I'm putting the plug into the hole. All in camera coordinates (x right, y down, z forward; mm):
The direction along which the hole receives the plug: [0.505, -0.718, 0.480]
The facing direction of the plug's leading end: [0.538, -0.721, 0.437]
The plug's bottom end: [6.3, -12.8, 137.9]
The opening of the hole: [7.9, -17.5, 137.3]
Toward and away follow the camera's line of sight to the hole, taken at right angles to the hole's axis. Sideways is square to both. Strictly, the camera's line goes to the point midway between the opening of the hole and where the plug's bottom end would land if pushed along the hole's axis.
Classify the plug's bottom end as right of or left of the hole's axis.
Right

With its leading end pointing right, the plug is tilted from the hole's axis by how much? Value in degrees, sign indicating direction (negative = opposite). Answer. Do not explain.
1.4

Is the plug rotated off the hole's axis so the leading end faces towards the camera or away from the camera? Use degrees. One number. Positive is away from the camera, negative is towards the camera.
-2.8

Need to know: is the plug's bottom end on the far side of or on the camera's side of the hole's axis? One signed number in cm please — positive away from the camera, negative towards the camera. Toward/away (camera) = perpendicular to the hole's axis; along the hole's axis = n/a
0.27
